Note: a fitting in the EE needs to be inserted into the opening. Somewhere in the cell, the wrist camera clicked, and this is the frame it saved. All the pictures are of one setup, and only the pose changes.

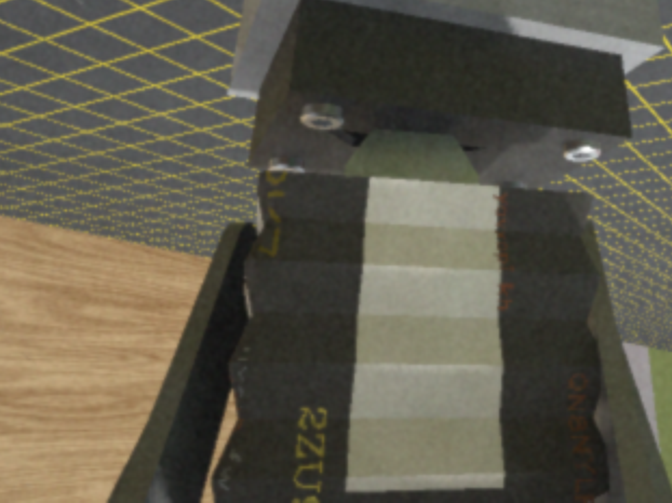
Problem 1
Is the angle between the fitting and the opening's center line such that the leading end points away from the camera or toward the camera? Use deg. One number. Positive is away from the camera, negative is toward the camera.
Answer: 0.4
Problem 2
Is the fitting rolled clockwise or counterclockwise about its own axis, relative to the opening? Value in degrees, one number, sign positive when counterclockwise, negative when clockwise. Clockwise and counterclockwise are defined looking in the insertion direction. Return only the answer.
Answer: 8.3
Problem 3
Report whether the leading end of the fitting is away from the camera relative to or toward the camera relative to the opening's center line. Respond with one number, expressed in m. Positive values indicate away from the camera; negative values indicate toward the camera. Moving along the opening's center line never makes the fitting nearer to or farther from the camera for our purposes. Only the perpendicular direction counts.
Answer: -0.0055
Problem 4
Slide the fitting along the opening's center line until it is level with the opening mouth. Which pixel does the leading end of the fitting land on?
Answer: (412, 133)

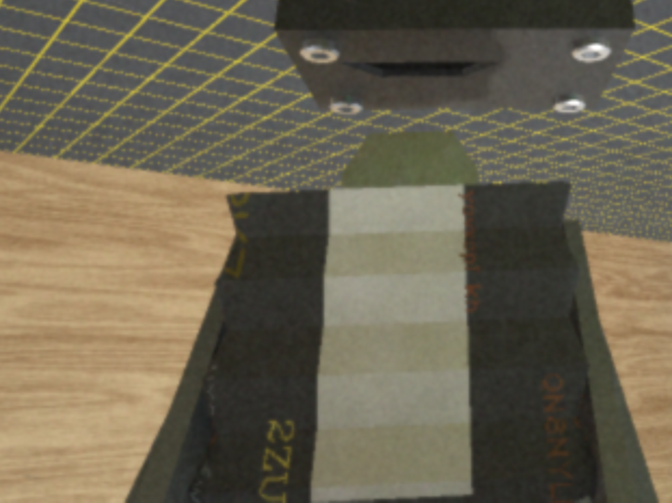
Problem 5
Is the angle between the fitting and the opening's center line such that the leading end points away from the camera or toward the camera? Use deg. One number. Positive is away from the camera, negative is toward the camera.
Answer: 1.4
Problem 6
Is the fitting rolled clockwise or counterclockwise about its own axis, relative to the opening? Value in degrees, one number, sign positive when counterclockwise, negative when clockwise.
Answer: 0.0
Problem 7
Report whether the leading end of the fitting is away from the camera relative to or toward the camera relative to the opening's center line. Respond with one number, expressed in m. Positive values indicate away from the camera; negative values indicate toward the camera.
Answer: -0.0060
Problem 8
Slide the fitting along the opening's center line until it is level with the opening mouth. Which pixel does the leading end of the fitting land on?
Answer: (413, 55)

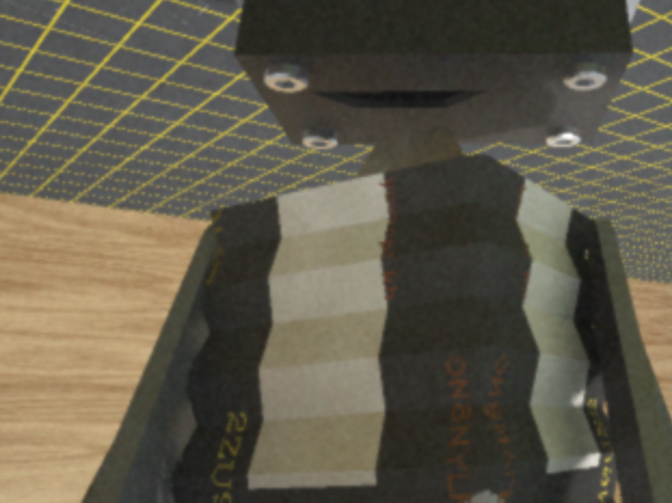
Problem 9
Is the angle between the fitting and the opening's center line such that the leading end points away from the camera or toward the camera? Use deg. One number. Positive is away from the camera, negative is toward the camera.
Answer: 2.2
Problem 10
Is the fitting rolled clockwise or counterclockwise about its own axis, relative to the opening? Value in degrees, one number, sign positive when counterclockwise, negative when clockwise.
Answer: 27.9
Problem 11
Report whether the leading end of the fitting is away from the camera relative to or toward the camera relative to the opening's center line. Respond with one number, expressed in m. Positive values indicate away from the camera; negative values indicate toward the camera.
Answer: 0.0019
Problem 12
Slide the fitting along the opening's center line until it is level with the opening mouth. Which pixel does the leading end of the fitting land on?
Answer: (415, 104)

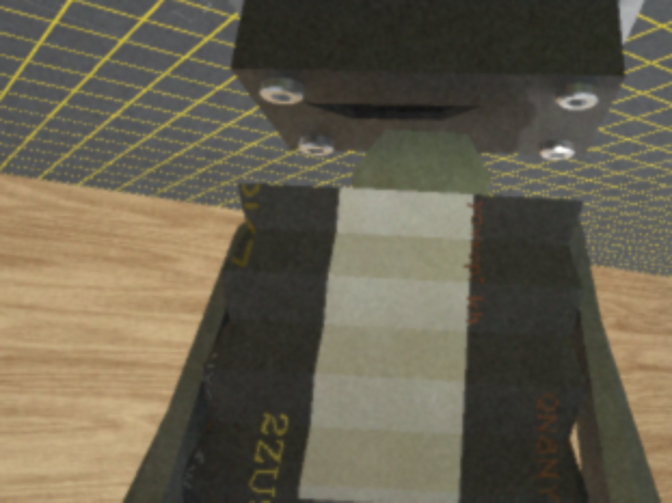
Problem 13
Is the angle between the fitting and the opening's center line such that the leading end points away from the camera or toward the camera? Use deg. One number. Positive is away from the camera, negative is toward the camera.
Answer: -1.7
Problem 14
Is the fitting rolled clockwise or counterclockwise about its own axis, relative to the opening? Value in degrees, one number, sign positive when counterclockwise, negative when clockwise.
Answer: 0.0
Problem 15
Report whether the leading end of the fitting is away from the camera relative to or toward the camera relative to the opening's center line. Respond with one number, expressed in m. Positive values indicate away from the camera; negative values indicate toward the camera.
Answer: -0.0015
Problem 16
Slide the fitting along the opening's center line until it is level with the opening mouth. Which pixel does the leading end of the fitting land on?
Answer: (427, 110)

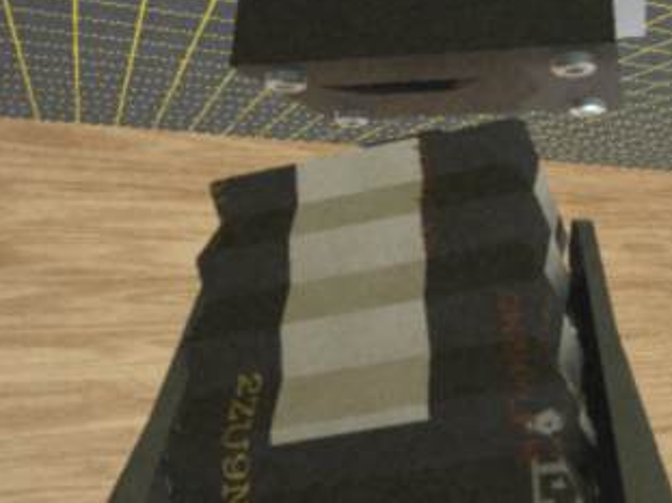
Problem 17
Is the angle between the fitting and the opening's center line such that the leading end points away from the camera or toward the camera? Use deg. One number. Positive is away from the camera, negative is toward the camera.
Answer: 21.4
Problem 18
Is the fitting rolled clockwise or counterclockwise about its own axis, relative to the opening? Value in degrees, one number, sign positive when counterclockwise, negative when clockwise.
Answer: 1.0
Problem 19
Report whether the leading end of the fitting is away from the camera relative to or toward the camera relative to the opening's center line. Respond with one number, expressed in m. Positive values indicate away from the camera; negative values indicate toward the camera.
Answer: 0.0032
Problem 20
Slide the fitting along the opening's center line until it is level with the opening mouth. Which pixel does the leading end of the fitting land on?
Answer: (407, 92)

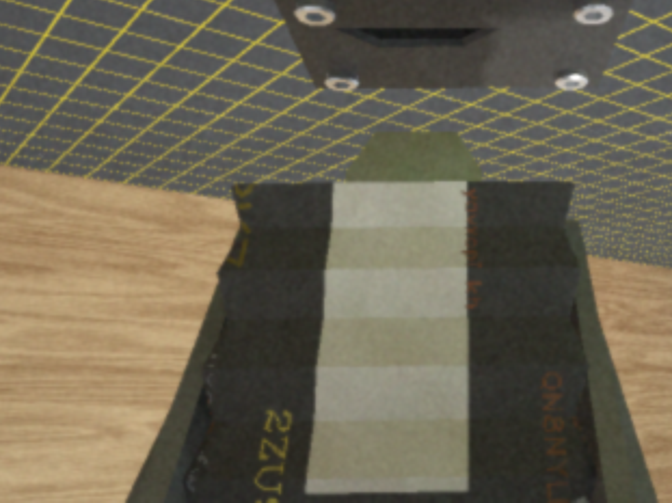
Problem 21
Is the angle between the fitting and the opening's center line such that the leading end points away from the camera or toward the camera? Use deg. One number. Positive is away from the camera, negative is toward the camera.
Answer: 0.0
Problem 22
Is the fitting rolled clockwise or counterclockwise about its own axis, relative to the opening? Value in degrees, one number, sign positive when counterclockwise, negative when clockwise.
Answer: 0.0
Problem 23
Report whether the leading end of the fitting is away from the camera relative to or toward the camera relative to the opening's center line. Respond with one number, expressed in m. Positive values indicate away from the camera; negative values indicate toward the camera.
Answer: 0.0000
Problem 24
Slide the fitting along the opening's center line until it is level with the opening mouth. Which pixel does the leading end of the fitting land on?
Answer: (419, 37)

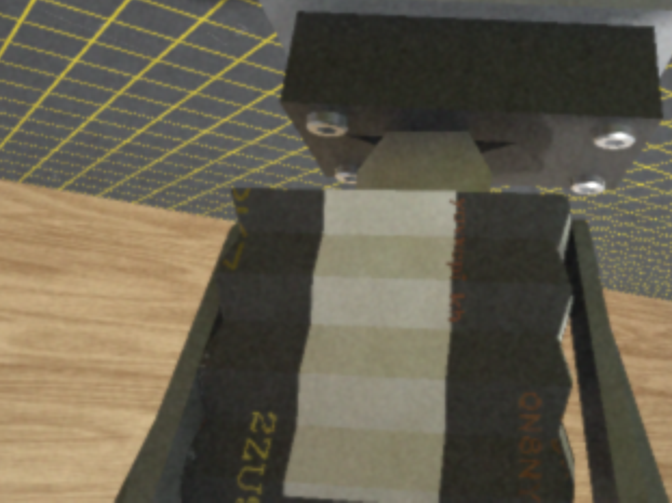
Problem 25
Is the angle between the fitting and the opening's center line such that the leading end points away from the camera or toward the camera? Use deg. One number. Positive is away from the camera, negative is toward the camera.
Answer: -2.7
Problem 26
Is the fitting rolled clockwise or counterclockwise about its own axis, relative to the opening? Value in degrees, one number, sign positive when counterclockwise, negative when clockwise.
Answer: 7.4
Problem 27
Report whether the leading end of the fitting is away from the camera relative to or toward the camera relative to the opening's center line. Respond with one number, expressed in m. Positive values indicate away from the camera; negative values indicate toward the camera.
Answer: -0.0059
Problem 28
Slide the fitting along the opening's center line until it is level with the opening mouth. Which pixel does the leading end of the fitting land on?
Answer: (429, 132)

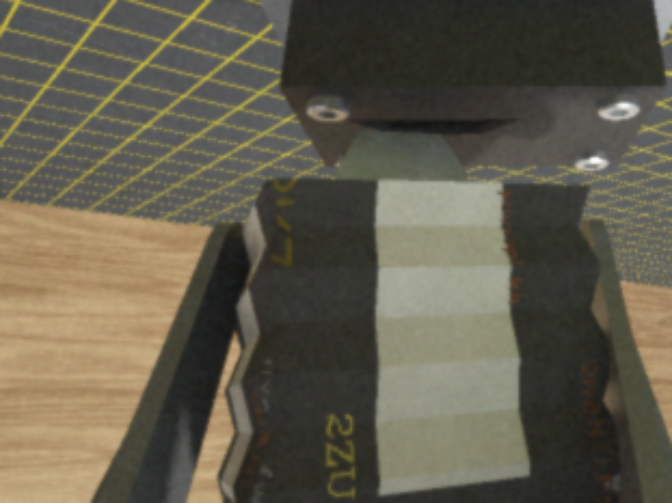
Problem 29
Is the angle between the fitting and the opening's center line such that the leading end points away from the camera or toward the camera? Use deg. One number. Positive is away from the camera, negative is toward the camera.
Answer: 0.0
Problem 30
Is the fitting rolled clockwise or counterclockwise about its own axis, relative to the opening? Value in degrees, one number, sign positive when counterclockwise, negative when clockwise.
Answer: -20.0
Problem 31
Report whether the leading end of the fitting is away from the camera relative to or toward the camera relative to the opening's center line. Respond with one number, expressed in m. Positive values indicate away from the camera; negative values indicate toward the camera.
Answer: -0.0026
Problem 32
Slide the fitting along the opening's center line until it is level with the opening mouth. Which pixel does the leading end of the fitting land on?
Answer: (400, 120)
